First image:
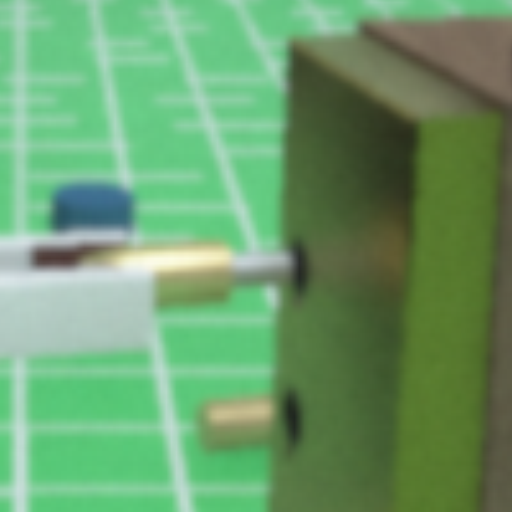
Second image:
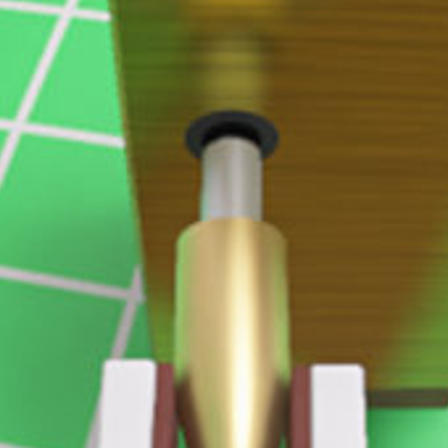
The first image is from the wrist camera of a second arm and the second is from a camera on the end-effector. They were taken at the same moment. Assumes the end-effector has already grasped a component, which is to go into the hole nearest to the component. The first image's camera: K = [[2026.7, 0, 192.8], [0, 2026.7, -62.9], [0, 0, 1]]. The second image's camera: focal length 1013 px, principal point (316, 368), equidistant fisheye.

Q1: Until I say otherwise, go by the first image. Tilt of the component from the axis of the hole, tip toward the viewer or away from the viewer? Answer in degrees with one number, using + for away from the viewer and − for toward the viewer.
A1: 0
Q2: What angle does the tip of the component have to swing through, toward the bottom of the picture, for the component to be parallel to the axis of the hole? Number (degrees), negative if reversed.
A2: 0
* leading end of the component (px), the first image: (290, 267)
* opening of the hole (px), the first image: (299, 267)
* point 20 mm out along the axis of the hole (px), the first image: (175, 275)
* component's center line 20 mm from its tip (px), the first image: (166, 275)
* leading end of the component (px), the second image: (231, 150)
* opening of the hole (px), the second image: (231, 139)
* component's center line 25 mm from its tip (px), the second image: (232, 387)
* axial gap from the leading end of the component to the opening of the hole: 1.4 mm
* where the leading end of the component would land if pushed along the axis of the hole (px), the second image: (231, 139)
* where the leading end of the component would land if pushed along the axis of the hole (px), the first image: (299, 266)
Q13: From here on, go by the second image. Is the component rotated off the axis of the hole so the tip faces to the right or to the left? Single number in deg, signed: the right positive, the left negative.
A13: 0
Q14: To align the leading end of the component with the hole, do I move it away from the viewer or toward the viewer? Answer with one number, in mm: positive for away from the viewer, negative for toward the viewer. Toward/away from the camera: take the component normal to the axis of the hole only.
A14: +0.1
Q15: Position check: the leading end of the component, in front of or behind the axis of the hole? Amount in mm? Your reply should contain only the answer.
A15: in front, 0.1 mm
